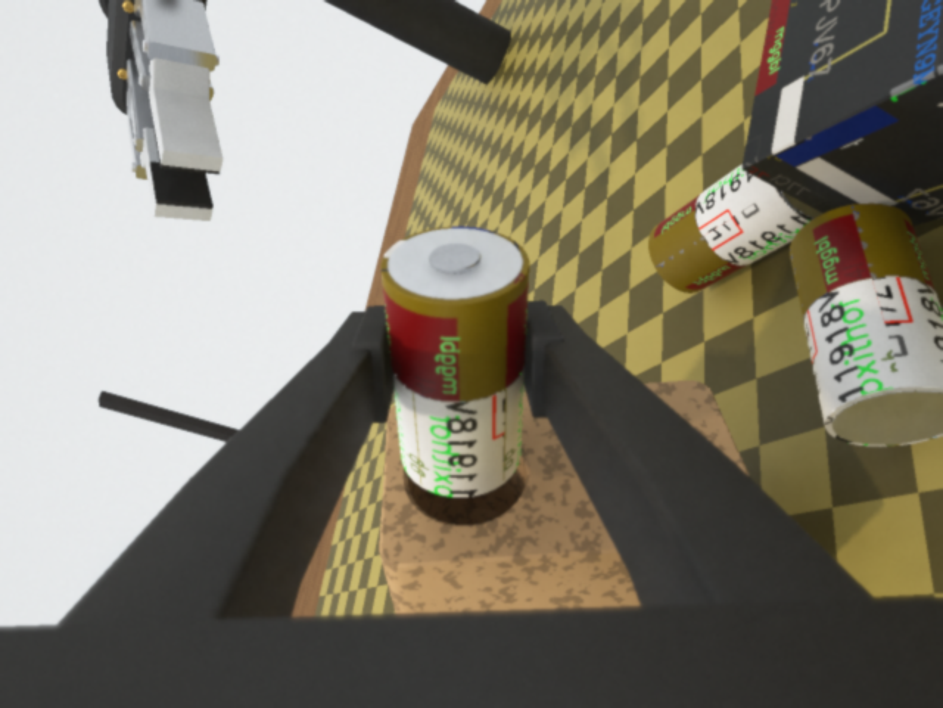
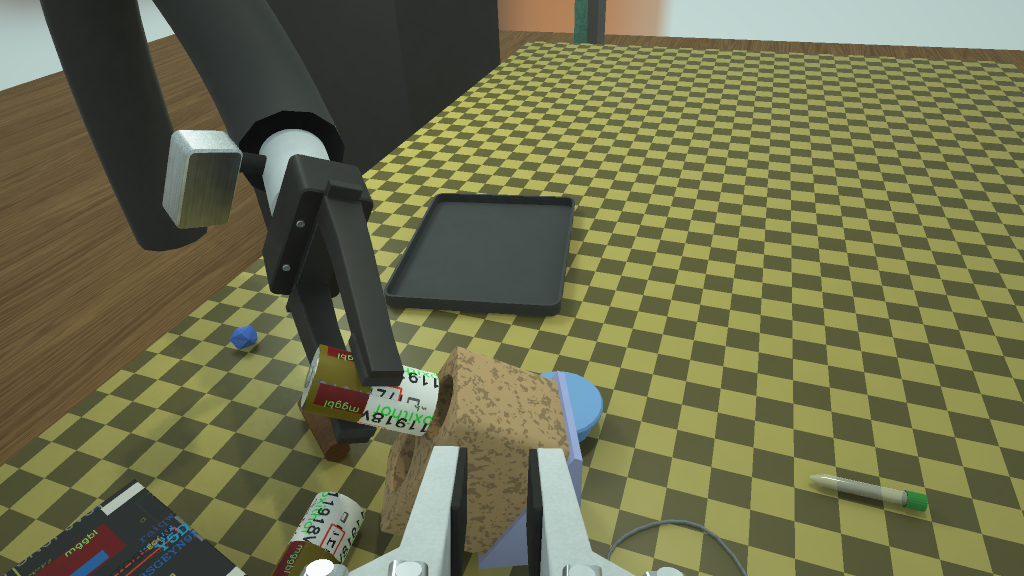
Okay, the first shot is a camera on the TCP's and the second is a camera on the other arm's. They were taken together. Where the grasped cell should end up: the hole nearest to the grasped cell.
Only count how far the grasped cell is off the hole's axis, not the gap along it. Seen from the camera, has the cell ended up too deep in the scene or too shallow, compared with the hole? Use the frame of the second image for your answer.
Too shallow
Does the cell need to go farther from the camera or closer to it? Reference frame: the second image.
Farther from the camera, by 2.2 mm.
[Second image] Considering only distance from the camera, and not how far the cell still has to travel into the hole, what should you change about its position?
Move it farther from the camera
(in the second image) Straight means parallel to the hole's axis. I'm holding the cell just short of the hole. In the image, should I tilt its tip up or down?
Down
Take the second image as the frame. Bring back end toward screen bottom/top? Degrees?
Toward screen top, 4°
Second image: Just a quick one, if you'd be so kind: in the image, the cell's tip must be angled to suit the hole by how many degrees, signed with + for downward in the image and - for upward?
+4°
